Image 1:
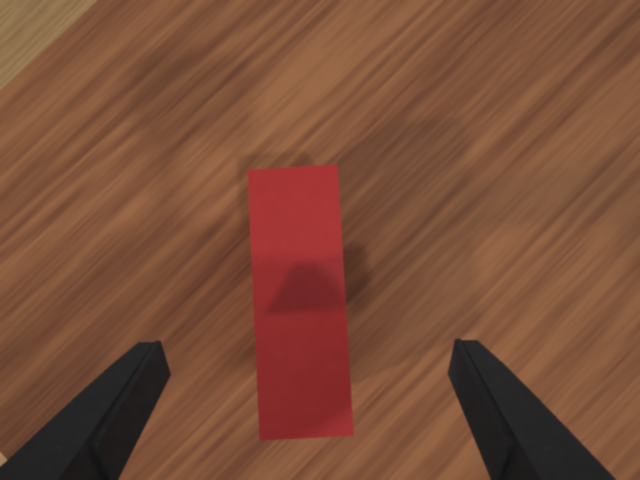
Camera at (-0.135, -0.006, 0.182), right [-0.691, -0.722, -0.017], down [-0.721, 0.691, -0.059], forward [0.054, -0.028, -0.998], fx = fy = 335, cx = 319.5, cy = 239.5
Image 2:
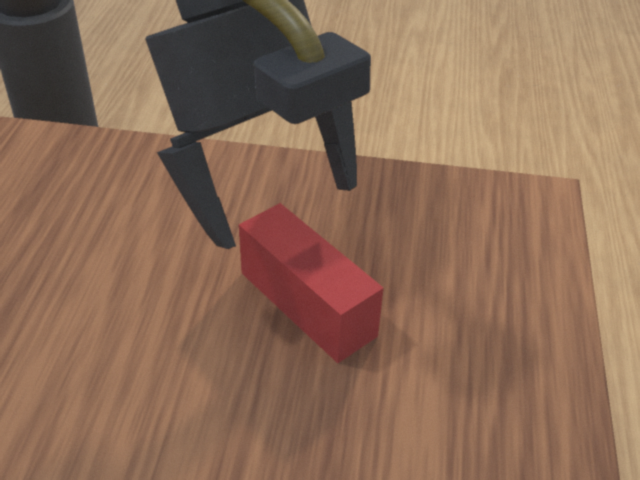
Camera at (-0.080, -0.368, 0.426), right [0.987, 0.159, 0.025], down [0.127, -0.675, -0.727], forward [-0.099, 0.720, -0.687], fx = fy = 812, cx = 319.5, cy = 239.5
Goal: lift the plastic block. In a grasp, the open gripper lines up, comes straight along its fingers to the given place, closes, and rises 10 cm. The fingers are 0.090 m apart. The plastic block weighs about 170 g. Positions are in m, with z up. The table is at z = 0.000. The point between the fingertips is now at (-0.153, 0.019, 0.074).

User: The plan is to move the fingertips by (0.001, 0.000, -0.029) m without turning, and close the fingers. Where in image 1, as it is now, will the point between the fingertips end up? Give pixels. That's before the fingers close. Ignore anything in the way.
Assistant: (308, 333)

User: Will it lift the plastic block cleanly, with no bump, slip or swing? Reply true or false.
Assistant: true

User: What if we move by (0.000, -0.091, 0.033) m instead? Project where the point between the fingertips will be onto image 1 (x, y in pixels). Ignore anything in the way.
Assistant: (592, 115)

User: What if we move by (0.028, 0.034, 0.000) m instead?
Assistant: (170, 366)
